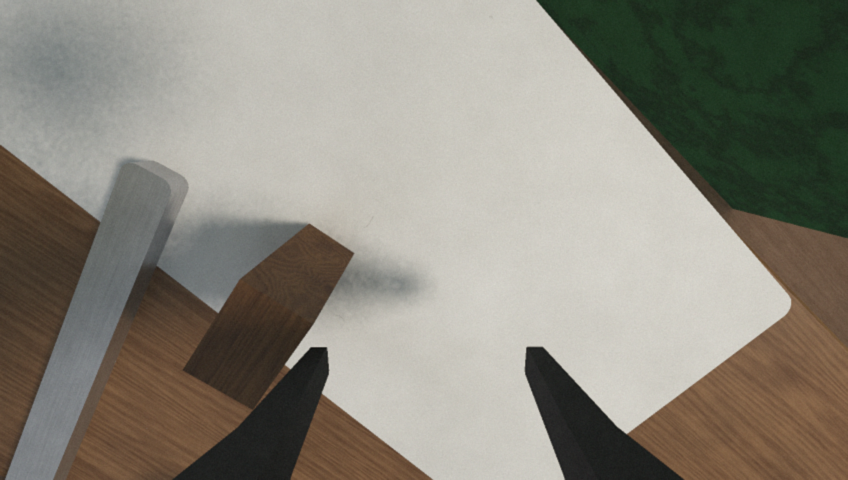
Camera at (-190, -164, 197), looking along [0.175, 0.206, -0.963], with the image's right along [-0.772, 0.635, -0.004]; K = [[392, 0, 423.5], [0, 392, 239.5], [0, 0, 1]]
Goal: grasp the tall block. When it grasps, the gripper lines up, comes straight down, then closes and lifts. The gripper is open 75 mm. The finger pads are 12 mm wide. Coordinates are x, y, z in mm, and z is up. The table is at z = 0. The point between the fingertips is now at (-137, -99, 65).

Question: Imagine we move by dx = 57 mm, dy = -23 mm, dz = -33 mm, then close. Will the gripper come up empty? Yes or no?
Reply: Yes

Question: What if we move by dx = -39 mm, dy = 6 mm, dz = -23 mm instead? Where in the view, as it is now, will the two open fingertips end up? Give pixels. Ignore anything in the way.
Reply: (418, 286) and (596, 285)

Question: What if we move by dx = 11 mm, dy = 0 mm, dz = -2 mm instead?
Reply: (309, 371) and (501, 371)

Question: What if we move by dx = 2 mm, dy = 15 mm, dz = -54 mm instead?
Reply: (370, 323) and (514, 322)
